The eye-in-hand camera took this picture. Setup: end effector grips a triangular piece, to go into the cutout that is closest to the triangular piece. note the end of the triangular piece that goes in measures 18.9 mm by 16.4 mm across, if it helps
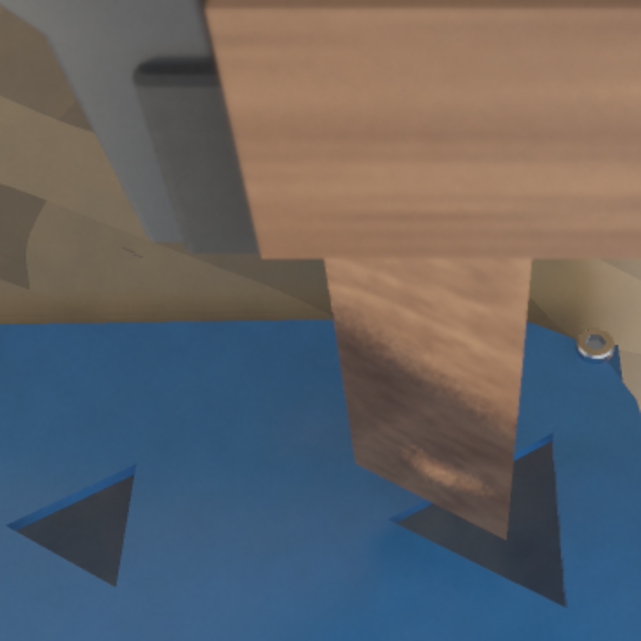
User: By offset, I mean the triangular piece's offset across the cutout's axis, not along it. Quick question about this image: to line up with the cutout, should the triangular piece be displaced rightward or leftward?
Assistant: It should be displaced rightward.

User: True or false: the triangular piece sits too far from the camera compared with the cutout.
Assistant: True
